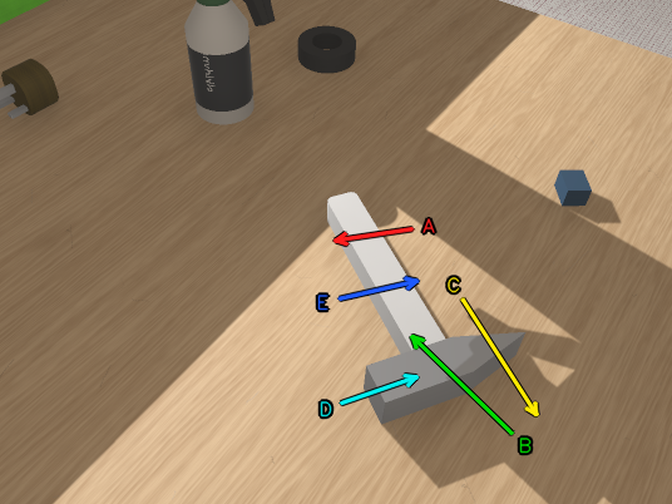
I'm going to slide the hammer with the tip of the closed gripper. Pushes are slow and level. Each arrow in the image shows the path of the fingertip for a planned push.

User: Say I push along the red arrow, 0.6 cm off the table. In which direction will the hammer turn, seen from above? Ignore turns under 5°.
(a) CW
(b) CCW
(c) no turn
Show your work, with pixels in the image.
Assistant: The push goes from (411, 229) to (336, 240).
In the image, it goes mostly left.
The center of mass is at (429, 364). Projected to the push's height, it's at (428, 370).
The push's line passes above the center of mass.
Pushing left, above the center of mass, turns it counterclockwise.
Answer: b
